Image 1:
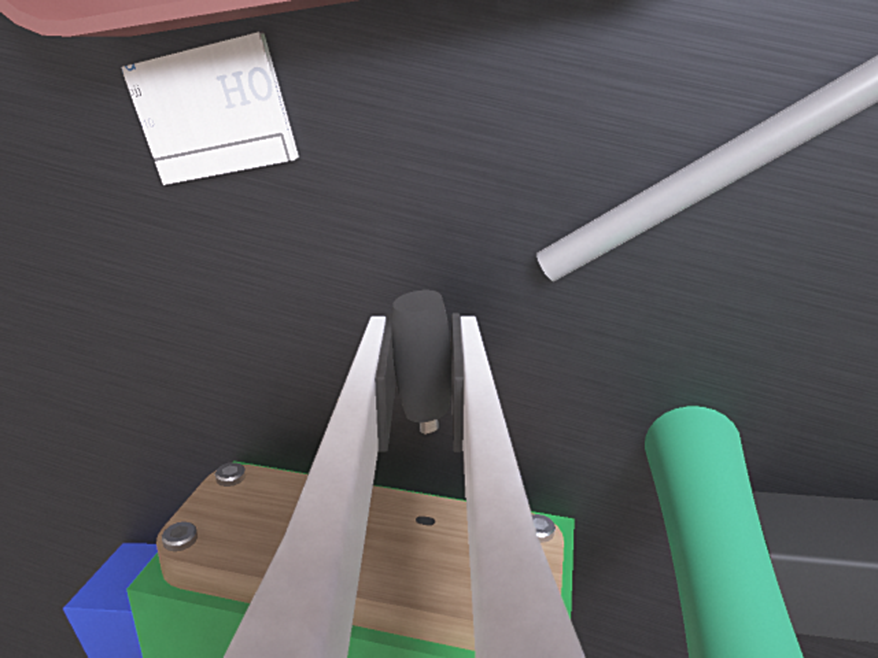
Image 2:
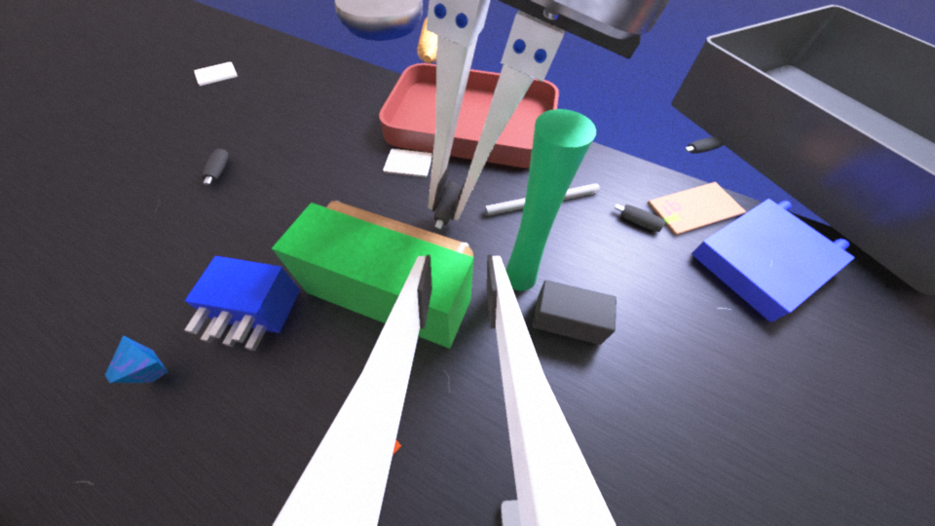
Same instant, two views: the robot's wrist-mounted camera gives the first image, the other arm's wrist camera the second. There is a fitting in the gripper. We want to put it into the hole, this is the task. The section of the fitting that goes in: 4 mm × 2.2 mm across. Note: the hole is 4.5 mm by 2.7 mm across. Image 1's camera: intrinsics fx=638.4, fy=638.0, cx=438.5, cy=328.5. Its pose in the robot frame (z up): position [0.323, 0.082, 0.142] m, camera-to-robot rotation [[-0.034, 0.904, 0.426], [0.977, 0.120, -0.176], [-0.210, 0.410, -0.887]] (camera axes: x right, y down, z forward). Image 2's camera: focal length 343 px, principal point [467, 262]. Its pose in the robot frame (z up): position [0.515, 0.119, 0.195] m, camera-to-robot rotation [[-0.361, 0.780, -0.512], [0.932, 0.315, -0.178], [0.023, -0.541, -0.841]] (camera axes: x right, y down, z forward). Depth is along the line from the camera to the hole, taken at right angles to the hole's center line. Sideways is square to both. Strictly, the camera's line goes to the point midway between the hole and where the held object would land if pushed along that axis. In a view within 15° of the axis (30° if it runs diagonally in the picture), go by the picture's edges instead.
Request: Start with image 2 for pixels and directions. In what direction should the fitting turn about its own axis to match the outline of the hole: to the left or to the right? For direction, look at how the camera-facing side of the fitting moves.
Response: left
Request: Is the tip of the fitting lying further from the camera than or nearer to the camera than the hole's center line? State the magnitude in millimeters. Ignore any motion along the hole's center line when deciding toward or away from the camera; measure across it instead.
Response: 3 mm further
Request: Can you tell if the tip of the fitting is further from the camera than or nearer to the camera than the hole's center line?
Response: further
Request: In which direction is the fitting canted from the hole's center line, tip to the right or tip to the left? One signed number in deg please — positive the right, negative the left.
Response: 6.7
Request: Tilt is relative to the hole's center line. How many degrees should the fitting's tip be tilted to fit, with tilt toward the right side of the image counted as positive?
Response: -6.7°
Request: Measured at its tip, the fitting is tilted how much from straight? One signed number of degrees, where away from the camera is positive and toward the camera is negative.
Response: +9.1°
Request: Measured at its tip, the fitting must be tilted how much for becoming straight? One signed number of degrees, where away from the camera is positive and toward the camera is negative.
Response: -9.1°
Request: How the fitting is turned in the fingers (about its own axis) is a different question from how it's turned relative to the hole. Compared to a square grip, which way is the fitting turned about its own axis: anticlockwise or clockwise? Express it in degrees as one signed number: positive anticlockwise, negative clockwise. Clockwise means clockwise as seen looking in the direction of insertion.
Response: 23.4
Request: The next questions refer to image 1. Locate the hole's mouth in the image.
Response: [425, 520]
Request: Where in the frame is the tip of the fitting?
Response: [429, 428]
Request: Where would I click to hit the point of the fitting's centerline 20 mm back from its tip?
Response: [422, 353]
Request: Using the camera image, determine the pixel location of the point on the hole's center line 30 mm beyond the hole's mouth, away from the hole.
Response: [429, 405]
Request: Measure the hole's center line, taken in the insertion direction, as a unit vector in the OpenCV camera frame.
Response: [-0.03, 0.90, 0.43]
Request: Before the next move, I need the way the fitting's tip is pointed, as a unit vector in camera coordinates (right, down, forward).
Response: [0.06, 0.82, 0.57]
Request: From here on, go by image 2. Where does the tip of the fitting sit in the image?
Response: [437, 228]
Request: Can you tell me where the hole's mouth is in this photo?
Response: [421, 254]
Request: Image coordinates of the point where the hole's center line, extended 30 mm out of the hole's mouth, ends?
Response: [443, 216]
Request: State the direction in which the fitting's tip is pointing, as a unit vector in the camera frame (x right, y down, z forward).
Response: [-0.31, 0.88, -0.35]
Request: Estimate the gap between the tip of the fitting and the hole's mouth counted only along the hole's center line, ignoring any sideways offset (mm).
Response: 22
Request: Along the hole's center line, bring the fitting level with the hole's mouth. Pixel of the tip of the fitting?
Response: [421, 256]
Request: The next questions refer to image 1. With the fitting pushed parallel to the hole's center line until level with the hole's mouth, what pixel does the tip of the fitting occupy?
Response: [426, 511]
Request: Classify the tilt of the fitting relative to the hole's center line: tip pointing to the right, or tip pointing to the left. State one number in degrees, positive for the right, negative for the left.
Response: 5.3
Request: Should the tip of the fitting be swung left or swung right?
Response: It should be swung left.
